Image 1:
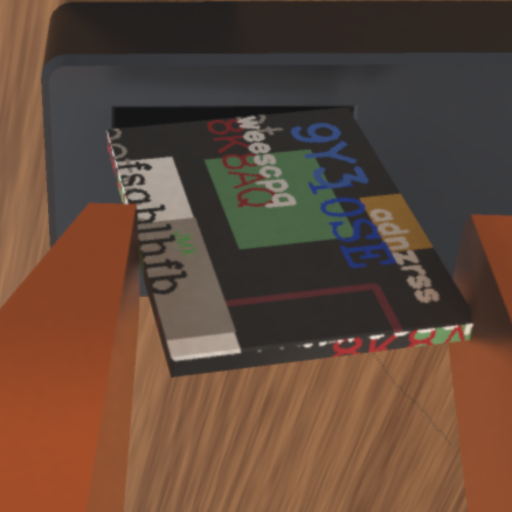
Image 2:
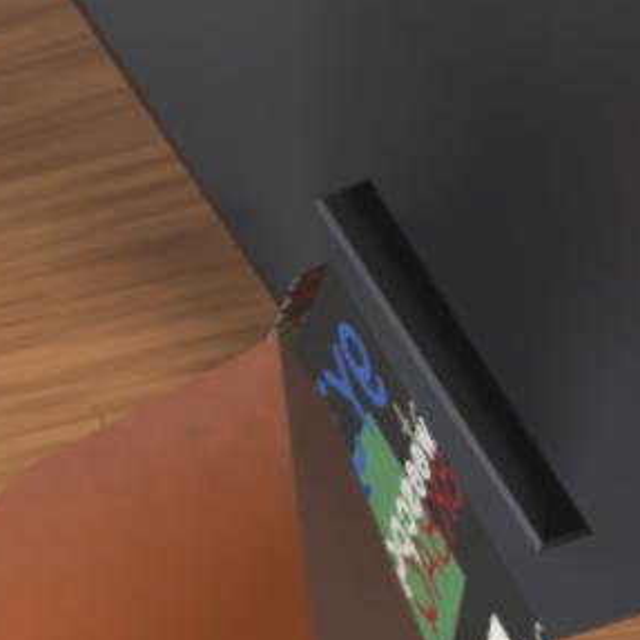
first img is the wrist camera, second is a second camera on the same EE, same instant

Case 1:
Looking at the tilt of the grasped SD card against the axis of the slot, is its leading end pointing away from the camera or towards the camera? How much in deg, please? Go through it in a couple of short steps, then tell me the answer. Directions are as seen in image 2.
Leading end at (424,461)
10 mm back along its center line: (401,552)
If it were straight, that would be at (401,584)
The difference has a component of 28.9 px towards the camera
At about 15.71 px/mm, that's 28.9 / 15.71 = 1.8 mm
Its rear end leans asin(1.8 / 10) = 10° that way, so its leading end points away from the camera
Final answer: 10° away
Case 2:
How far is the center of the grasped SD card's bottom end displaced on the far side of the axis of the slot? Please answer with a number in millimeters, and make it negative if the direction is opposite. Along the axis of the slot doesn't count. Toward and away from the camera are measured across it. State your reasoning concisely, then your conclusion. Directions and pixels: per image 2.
Image 2: leading end at (424,461), slot at (458,374)
Image 1: leading end at (228,126), slot at (234,119)
Let g be the gap along the axis, d the offset away from image 2's camera, and s the offset to the right in image 2
s ≈ -0.9 mm
In image 2 it looks 4.7 mm out along the axis: 0.58 g + 0.82 d + 0.01 s = 4.7
In image 1 it looks 0.5 mm out along the axis: 0.46 g - 0.66 d + 0.6 s = 0.5
Solving: g = 5.2 mm, d = 2.1 mm
Final answer: 2.1
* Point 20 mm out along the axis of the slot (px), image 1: (252,223)
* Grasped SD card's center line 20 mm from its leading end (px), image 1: (283,252)
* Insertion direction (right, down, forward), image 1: [-0.01, -0.54, 0.84]
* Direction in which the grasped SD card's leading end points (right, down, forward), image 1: [-0.18, -0.60, 0.78]
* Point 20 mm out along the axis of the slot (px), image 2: (415,620)
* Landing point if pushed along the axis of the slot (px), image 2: (435,402)
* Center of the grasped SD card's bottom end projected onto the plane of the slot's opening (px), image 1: (224,102)
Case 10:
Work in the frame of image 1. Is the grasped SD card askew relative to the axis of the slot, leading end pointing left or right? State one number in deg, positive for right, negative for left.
-8
